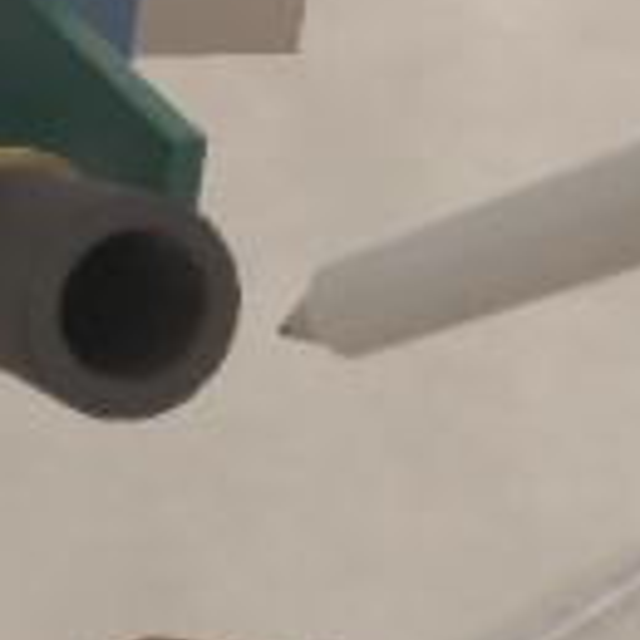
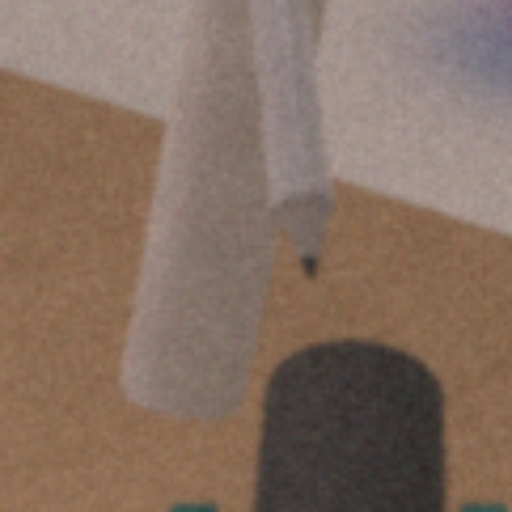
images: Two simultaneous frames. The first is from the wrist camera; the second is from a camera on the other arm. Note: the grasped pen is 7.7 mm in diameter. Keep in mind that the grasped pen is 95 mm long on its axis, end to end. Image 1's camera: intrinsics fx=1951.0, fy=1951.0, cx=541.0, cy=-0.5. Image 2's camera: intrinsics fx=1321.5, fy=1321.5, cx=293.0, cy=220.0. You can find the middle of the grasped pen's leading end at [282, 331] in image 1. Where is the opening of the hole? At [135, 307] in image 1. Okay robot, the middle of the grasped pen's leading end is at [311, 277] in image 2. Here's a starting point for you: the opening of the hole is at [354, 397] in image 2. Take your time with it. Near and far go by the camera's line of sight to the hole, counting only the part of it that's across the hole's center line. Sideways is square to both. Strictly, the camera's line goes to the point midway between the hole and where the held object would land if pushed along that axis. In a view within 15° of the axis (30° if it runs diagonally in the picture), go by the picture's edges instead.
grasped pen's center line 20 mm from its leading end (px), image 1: [429, 279]
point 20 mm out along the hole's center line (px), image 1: [223, 341]
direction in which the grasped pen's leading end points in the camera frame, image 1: [-0.62, 0.31, 0.72]
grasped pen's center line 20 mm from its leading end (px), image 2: [294, 139]
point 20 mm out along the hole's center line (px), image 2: [359, 270]
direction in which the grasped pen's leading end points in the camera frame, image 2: [0.10, 0.86, -0.50]
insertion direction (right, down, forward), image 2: [-0.07, 0.67, -0.74]
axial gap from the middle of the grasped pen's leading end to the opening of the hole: 18.3 mm
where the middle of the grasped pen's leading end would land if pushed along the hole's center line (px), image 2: [302, 395]
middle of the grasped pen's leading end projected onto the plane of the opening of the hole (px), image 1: [197, 301]
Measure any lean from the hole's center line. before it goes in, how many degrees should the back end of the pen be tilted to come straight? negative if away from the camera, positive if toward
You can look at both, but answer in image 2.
-17.8°
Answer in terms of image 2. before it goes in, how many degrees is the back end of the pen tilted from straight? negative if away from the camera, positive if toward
+17.8°
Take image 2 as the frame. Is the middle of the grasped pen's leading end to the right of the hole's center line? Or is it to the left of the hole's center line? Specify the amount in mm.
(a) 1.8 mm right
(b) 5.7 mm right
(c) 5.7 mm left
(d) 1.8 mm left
c
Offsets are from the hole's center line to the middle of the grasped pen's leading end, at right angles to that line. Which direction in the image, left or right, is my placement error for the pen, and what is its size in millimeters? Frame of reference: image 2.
Left, 5.7 mm
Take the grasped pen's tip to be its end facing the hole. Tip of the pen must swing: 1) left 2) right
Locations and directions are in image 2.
1
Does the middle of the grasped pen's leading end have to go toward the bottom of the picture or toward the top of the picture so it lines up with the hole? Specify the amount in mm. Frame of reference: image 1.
2.3 mm down
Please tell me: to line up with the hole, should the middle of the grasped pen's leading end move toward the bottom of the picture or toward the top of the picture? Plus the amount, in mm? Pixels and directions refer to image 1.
2.3 mm down
